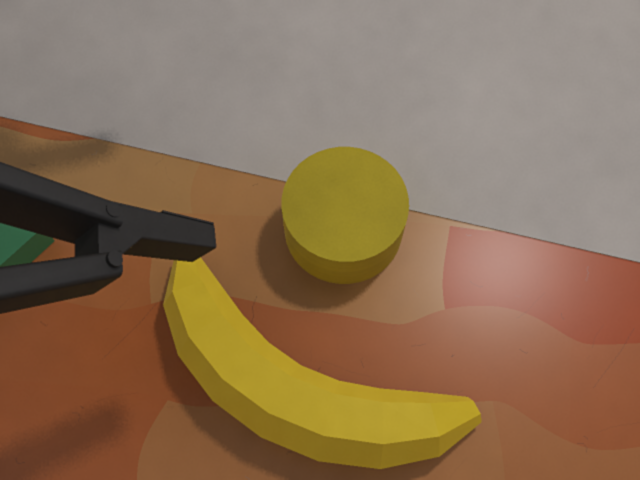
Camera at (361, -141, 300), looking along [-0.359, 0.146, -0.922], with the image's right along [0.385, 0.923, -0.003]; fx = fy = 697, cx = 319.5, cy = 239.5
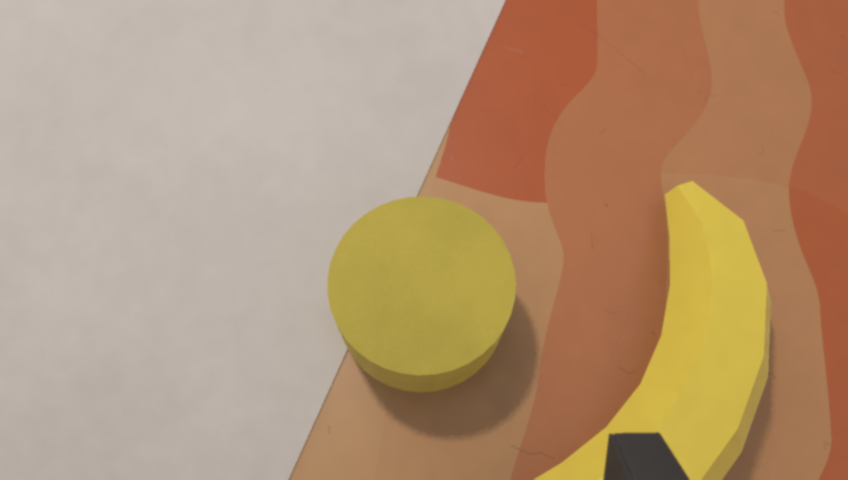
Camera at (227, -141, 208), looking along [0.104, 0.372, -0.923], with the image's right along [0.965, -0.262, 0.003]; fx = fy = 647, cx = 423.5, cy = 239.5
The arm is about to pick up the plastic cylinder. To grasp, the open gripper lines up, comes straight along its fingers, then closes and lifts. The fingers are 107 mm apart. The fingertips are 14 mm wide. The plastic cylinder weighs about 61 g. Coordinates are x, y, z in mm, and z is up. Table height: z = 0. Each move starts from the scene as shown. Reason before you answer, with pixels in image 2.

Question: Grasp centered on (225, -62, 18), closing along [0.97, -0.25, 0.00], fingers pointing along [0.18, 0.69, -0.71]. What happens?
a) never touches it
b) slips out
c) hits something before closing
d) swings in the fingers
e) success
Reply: Open fingertips: (181, 251) and (520, 247)
Their height above the table: 18 mm
Way in: clear.
The fingers overlap it by 21 mm from their tips.
Width at the pads: 54 mm
Once gripped, the pads press on it head-on.
Weight: about 61 g
Center of mass: (421, 295)
The pads can hold that.
Answer: e

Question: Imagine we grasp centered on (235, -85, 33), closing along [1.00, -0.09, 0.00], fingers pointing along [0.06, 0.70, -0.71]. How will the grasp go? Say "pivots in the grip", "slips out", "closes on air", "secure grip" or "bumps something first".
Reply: Open fingertips: (208, 326) and (580, 263)
Their height above the table: 33 mm
Way in: clear.
The fingers overlap it by 1 mm from their tips.
They meet a corner or a slope.
That's too steep for friction to hold.
Answer: slips out

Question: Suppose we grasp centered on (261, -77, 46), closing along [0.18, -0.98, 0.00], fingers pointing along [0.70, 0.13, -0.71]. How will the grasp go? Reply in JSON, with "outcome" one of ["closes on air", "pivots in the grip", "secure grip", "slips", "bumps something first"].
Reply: Open fingertips: (400, 82) and (584, 409)
Their height above the table: 46 mm
Way in: clear.
Between the pads: nothing. They close 18 mm to the side of it.
Answer: {"outcome": "closes on air"}

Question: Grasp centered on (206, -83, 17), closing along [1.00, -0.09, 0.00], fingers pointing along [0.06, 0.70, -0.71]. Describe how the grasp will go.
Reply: Open fingertips: (124, 360) and (478, 299)
Their height above the table: 17 mm
Way in: a finger hits the plastic cylinder at (494, 342).
Answer: A finger hits the plastic cylinder on the way in.
